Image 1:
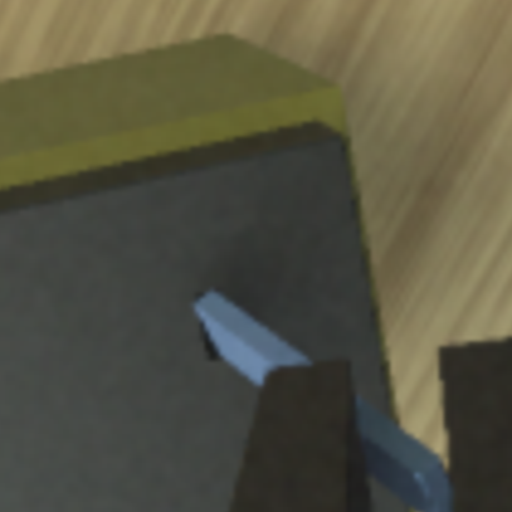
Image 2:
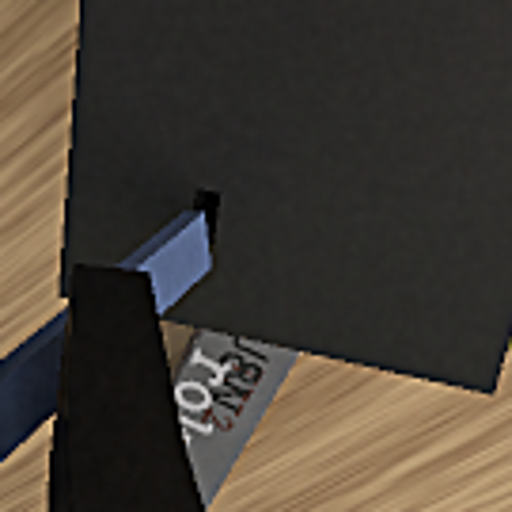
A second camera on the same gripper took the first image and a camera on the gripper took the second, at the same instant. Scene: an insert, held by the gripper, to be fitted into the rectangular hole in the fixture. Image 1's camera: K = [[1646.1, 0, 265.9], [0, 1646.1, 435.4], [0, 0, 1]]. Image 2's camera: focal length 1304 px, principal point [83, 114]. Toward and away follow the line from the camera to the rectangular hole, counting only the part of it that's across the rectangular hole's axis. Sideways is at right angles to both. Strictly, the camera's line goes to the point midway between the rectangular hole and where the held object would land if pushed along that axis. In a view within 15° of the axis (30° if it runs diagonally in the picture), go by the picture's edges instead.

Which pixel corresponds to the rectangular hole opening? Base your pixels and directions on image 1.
[214, 325]

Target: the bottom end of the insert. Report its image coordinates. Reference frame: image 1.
[216, 322]

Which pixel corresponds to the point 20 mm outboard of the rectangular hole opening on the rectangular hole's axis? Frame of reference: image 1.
[238, 369]

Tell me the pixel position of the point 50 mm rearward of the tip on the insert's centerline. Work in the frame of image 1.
[434, 489]

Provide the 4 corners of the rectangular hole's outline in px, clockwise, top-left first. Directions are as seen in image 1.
[194, 295], [221, 289], [235, 355], [208, 361]

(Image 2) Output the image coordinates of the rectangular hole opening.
[204, 216]

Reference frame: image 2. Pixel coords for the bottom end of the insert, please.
[199, 238]

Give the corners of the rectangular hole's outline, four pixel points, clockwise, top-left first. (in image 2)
[195, 188], [221, 193], [213, 245], [188, 239]

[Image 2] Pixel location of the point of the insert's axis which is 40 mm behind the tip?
[43, 373]

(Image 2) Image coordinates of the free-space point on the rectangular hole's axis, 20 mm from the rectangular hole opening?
[173, 306]

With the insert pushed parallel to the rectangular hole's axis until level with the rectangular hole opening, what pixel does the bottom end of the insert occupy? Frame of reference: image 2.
[203, 225]

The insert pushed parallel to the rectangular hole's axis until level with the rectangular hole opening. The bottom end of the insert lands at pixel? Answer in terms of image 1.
[212, 315]

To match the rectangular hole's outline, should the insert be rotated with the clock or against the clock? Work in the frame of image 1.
with

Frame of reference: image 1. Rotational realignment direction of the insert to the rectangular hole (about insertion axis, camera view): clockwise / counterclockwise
clockwise

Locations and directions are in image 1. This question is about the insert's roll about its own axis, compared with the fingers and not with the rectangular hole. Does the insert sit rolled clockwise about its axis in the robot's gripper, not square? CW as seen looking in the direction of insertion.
No

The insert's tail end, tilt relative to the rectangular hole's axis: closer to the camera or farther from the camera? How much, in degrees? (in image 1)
Farther, 12°

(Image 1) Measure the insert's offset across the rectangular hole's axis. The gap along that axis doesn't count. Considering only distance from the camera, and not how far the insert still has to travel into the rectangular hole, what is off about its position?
It is too close to the camera

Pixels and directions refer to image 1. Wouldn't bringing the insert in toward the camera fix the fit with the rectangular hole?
No
